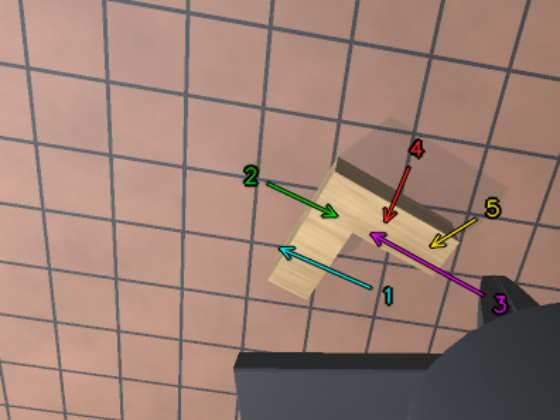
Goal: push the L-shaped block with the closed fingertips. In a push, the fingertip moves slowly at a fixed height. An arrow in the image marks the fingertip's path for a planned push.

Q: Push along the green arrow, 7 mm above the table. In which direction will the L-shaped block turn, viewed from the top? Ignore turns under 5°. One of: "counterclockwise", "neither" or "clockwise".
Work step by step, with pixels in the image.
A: The push goes from (268, 183) to (335, 215).
In the image, it goes mostly right.
The center of mass is at (355, 228). Projected to the push's height, it's at (355, 223).
The push's line passes through the center of mass.
Pushing right, through the center of mass, slides it with almost no turn.
Answer: neither
